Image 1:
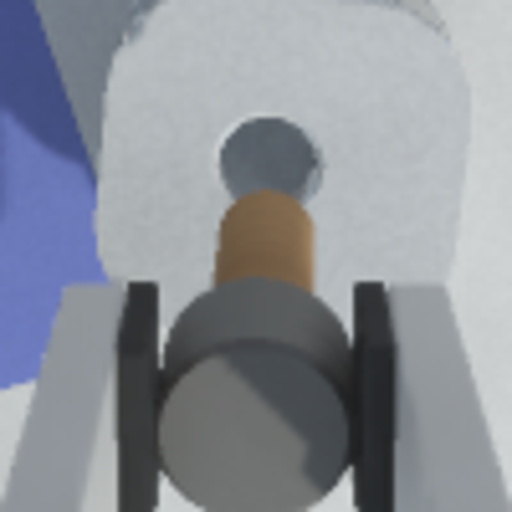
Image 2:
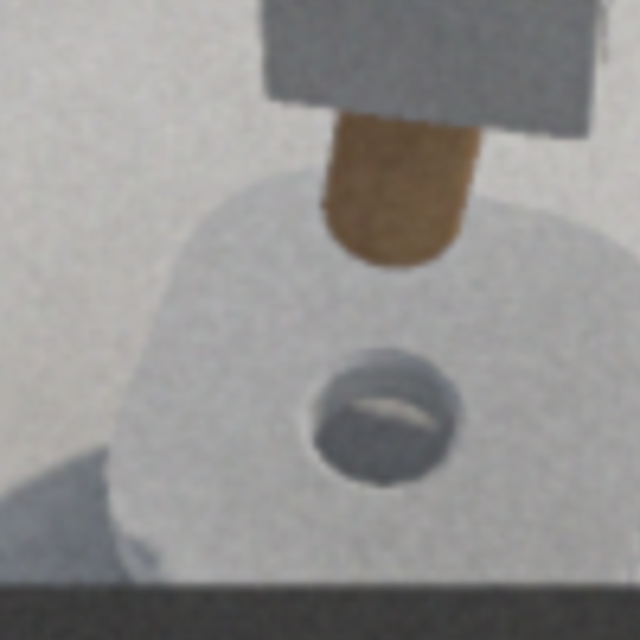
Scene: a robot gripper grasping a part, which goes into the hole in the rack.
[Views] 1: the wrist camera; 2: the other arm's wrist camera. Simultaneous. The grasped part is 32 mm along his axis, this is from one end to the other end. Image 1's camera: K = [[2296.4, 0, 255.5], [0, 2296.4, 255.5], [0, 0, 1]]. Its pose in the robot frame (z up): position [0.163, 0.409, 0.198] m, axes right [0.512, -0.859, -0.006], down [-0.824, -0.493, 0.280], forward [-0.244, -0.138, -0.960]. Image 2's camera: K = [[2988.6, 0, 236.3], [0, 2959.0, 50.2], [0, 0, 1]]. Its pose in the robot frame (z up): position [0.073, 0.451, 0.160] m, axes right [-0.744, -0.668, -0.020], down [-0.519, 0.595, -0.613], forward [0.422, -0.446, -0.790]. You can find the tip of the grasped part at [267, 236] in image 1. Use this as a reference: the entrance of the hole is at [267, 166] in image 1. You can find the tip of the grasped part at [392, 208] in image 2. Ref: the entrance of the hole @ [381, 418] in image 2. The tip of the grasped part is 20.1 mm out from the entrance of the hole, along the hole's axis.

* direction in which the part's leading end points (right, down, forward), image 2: [-0.07, 0.58, 0.81]
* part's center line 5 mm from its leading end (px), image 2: [403, 152]
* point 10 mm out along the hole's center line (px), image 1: [267, 198]
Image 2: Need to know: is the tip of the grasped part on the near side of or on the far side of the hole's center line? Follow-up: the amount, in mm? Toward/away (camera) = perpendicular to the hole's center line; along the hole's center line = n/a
0.0 mm
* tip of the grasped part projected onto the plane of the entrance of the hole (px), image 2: [384, 419]
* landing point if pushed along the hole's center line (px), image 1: [267, 167]
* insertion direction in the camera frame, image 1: [0.01, -0.28, 0.96]
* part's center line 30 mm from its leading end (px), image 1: [254, 417]
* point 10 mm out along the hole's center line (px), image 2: [385, 319]
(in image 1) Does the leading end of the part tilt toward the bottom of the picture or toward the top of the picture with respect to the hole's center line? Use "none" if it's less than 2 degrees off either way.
up
